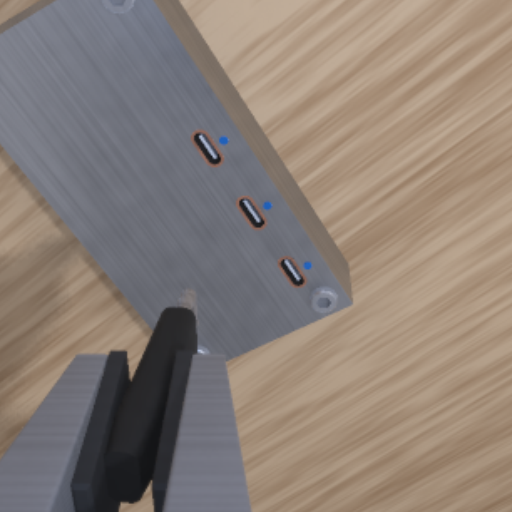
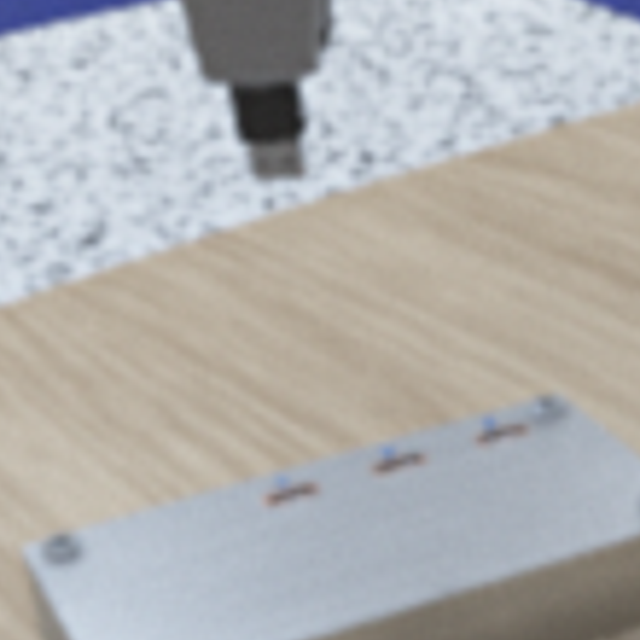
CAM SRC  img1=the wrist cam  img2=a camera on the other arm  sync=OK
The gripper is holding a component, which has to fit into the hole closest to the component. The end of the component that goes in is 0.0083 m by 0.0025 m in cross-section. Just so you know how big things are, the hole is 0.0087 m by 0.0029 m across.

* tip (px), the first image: (190, 308)
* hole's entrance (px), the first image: (207, 148)
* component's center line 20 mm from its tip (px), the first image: (159, 386)
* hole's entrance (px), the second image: (291, 494)
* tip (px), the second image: (280, 178)
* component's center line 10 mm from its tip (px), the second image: (269, 118)
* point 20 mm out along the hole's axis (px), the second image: (279, 385)
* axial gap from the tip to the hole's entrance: 53.9 mm
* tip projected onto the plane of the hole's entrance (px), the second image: (313, 488)
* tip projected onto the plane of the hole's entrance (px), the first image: (215, 161)

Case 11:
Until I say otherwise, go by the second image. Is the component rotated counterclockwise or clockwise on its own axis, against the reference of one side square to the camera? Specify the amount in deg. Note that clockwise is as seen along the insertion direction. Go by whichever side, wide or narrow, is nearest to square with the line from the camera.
Hard to tell from this view: somewhere between 27° clockwise and 22° counterclockwise. I'd look again from closer, or from another side.

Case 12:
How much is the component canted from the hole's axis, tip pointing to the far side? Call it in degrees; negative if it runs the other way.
6

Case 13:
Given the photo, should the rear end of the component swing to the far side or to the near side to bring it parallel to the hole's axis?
far side

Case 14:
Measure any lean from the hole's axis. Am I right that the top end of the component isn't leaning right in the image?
Yes

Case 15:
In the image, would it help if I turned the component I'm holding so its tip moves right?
No

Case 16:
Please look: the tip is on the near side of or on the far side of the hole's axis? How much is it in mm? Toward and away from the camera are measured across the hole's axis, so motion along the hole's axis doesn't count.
far side, 1.1 mm

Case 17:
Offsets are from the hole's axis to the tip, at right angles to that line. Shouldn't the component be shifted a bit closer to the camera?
Yes

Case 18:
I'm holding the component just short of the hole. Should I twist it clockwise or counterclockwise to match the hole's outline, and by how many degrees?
Counterclockwise, 30 degrees.

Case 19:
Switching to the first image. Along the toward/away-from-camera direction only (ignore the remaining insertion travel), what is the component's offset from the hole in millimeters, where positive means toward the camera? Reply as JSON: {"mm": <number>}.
{"mm": -2.9}

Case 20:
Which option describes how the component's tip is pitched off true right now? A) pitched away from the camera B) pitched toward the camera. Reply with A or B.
A

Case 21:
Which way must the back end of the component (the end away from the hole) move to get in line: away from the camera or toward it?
Away from the camera

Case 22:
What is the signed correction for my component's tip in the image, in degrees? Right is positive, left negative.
-7°

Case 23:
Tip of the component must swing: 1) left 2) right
1
